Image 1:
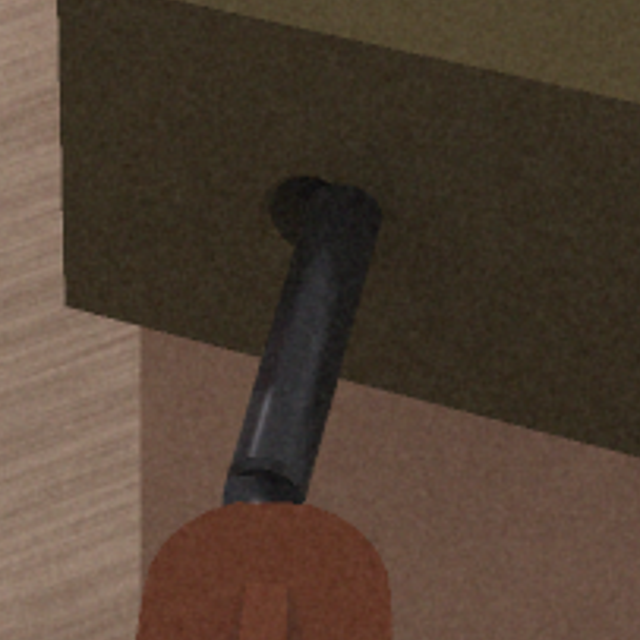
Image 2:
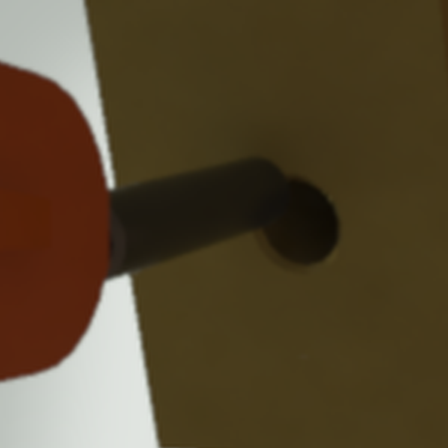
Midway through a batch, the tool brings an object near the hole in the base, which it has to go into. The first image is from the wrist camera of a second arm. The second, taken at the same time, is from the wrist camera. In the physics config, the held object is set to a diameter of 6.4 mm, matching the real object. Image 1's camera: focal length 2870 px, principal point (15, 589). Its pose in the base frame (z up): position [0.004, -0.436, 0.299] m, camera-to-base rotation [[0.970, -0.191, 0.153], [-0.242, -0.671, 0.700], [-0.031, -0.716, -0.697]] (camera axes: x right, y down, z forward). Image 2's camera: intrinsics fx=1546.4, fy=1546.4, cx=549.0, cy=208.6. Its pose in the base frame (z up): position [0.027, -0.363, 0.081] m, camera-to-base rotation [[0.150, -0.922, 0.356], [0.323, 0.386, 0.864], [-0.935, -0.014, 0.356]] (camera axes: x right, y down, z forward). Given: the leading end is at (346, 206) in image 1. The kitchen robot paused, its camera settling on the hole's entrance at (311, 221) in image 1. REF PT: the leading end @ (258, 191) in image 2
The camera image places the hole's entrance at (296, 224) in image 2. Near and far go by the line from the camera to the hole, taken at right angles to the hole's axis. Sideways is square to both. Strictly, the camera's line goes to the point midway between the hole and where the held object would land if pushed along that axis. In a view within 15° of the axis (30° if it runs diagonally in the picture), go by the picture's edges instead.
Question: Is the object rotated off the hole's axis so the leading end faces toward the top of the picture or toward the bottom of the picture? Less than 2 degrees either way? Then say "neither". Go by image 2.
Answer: Down

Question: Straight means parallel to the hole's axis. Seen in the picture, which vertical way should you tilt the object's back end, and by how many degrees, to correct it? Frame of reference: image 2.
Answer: Down, 4°

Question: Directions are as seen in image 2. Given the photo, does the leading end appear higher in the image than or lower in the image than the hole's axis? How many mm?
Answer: Higher, 4 mm

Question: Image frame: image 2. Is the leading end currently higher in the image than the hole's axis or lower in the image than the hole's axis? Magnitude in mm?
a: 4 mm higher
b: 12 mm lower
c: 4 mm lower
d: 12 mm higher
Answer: a

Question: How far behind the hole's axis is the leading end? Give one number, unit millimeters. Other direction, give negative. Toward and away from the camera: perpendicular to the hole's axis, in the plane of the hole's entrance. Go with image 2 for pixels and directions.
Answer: 1

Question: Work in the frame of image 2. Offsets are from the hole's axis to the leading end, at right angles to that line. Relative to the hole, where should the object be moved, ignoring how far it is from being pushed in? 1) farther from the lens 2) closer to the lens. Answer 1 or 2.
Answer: 2

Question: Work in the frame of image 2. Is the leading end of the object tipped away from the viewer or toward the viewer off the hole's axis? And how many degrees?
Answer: Away, 12 degrees
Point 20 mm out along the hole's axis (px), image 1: (223, 360)
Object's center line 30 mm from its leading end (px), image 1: (269, 476)
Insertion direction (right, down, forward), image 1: [0.42, -0.64, 0.64]
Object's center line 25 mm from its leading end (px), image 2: (123, 230)
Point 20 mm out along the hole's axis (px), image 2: (169, 298)
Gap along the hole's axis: 1 mm
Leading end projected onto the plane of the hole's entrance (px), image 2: (262, 189)
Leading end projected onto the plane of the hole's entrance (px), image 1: (348, 201)

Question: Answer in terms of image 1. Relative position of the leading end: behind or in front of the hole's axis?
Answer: In front

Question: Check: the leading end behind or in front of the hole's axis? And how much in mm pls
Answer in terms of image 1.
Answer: In front, 4 mm
